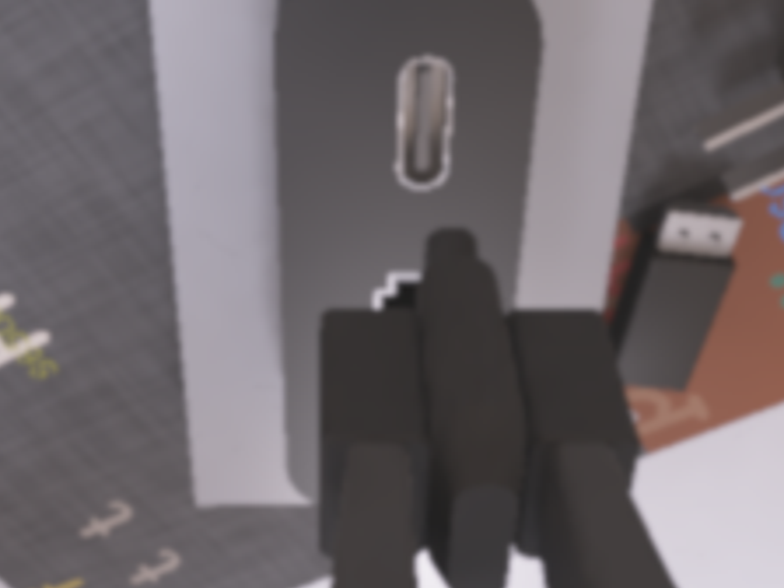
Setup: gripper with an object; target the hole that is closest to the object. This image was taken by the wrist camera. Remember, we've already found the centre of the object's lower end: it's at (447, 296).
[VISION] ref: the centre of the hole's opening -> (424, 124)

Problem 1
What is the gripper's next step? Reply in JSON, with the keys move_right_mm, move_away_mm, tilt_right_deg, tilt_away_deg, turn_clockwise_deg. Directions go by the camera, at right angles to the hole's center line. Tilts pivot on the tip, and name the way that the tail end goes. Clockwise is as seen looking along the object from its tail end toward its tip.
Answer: {"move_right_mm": 0.0, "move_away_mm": 0.0, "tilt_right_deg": 0, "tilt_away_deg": 0, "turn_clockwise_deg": 0}

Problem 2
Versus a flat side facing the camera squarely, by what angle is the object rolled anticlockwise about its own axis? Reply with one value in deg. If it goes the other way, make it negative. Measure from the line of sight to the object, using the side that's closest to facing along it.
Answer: -9.0
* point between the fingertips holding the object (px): (457, 366)
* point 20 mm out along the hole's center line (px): (434, 203)
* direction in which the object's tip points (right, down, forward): [-0.01, -0.52, 0.86]
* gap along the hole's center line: 39.2 mm
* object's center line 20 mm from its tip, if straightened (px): (463, 420)
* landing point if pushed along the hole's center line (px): (424, 124)
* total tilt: 0.2 degrees
